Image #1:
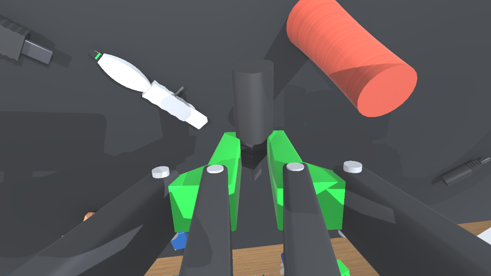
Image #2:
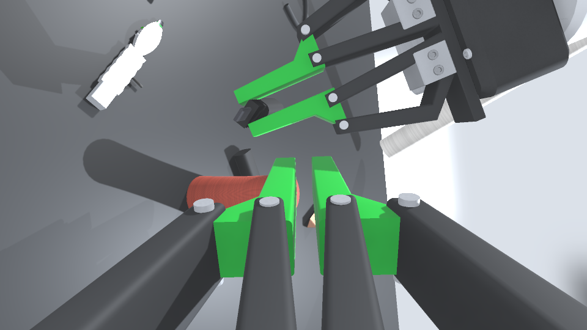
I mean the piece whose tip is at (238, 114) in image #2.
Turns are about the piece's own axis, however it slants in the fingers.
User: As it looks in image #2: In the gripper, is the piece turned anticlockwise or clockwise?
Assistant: anticlockwise
